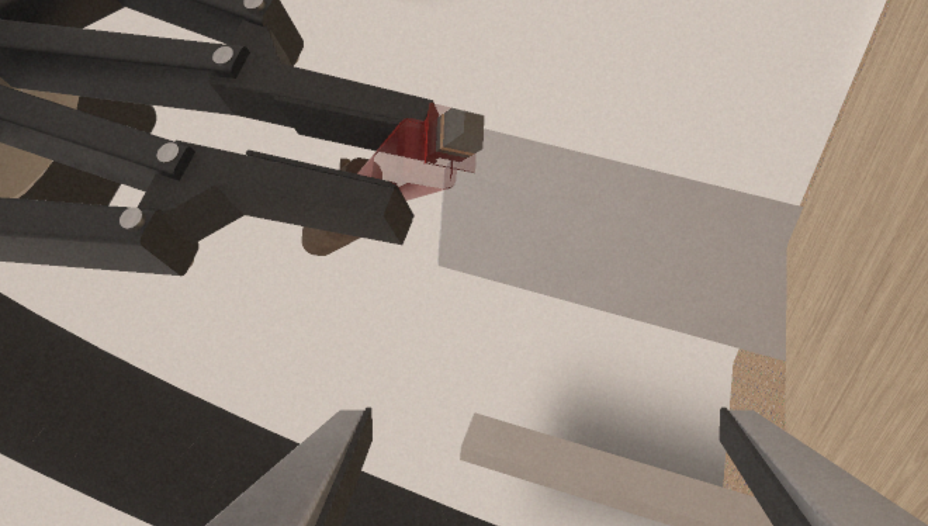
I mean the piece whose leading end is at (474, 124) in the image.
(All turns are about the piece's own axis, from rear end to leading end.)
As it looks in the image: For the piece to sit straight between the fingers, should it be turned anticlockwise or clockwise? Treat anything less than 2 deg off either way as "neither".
clockwise
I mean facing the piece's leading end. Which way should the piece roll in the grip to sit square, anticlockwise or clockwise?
clockwise
